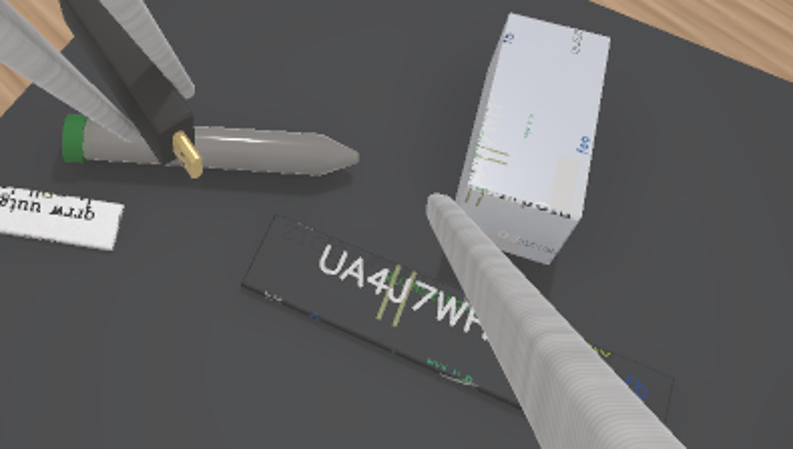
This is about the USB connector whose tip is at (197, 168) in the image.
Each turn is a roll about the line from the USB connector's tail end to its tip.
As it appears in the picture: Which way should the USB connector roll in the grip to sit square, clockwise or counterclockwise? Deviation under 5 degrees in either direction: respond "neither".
counterclockwise
